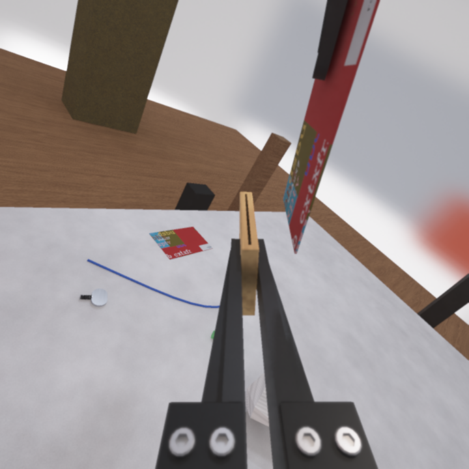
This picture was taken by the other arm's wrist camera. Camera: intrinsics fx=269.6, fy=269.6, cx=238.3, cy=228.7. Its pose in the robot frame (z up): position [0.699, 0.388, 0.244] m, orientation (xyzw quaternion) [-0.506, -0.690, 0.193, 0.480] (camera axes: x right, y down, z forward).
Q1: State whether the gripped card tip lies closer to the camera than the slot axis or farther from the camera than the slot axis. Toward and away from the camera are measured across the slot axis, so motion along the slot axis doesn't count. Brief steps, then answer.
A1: Tip at (288, 221), slot at (247, 214)
Gap along the axis ≈ 2.1 mm
Pushed straight in, it lands at (288, 225)
Its miss has a component of 7.8 px closer to the camera
Scale that way ≈ 0.97 px/mm
Offset = 7.8 / 0.97 = 8.0 mm
Answer: Closer
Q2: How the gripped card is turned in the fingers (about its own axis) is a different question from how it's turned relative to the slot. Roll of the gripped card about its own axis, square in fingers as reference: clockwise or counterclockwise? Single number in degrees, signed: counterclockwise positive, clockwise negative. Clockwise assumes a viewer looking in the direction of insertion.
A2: 12
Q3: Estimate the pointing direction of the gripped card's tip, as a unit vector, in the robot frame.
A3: [0.02, 0.32, -0.95]
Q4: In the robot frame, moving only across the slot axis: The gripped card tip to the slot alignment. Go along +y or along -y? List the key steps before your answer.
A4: Move right ≈ -20.3 mm, along [0.10, 0.89, 0.45]
Move farther from the camera ≈ 8.0 mm, along [-1.00, 0.09, 0.04]
y: -20.3 × 0.89 + 8.0 × 0.09 = -17.3 mm
Answer: -y
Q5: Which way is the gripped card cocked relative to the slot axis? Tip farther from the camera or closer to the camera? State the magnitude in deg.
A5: 2° closer
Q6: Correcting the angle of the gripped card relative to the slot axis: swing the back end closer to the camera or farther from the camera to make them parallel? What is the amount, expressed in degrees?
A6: 2° closer
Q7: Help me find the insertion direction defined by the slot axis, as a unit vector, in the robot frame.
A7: [0.00, 0.46, -0.89]
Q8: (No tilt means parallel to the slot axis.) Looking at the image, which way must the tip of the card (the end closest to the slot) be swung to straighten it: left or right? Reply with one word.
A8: right
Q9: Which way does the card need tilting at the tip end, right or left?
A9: Right
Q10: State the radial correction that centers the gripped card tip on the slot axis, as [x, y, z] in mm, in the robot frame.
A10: [-10.0, -17.2, -8.9]
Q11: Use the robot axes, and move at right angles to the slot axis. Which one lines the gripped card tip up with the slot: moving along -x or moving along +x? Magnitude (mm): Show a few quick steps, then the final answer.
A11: Move right ≈ -20.3 mm, along [0.10, 0.89, 0.45]
Move farther from the camera ≈ 8.0 mm, along [-1.00, 0.09, 0.04]
x: -20.3 × 0.1 + 8.0 × -1.0 = -10.0 mm
Answer: 10.0 mm -x
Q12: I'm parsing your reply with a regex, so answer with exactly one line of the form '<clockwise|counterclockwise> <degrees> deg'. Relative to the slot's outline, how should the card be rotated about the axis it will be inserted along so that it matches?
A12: counterclockwise 4 deg
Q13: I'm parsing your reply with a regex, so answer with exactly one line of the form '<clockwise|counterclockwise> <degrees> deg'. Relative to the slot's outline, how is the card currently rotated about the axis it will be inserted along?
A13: clockwise 4 deg
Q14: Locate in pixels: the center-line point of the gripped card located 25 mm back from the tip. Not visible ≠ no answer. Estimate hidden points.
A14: (303, 171)
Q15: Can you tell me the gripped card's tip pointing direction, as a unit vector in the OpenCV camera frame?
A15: [-0.16, 0.85, 0.50]
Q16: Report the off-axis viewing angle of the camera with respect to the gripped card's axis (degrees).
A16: 64
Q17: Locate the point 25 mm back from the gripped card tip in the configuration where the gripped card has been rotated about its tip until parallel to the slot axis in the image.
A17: (294, 170)
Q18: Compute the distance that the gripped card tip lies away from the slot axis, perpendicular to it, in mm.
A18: 21.8
